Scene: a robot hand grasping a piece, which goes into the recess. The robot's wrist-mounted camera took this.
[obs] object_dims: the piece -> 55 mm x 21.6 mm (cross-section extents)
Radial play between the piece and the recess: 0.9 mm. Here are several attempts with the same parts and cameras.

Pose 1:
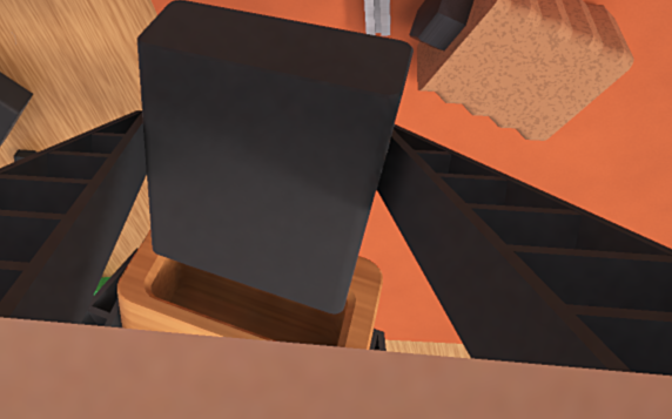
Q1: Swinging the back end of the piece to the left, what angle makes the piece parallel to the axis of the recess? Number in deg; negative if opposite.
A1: 0
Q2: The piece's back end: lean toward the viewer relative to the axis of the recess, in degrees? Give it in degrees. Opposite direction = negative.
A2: 0
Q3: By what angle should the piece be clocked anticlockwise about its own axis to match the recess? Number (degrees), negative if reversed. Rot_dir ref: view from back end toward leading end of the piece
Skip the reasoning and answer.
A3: 0
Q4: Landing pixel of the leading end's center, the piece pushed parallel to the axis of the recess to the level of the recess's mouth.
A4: (248, 288)

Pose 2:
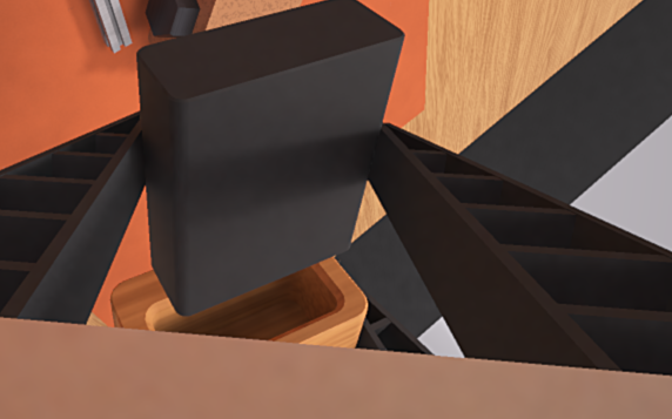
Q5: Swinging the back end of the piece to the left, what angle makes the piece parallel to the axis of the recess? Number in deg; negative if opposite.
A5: 0
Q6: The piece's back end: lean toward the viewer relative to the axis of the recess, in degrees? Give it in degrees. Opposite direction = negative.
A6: 0
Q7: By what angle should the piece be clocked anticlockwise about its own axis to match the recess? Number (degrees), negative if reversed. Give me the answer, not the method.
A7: 0
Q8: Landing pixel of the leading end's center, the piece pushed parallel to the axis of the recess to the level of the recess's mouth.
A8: (246, 308)

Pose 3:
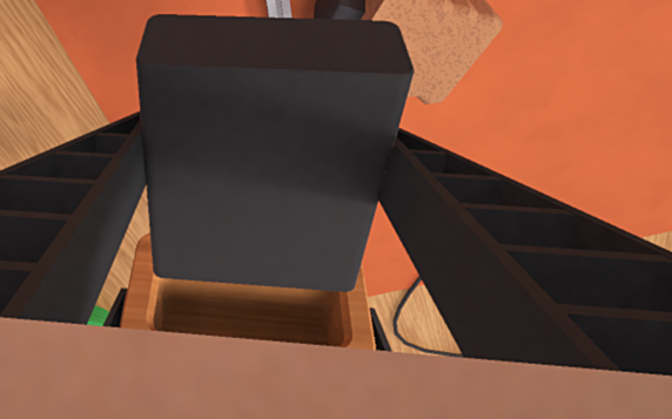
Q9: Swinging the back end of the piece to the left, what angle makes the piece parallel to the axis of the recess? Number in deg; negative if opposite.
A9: 0
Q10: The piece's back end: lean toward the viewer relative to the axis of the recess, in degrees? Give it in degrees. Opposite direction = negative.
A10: 0
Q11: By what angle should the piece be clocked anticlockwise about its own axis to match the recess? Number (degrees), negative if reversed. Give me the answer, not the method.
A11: 0
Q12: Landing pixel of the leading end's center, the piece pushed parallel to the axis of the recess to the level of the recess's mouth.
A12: (248, 300)
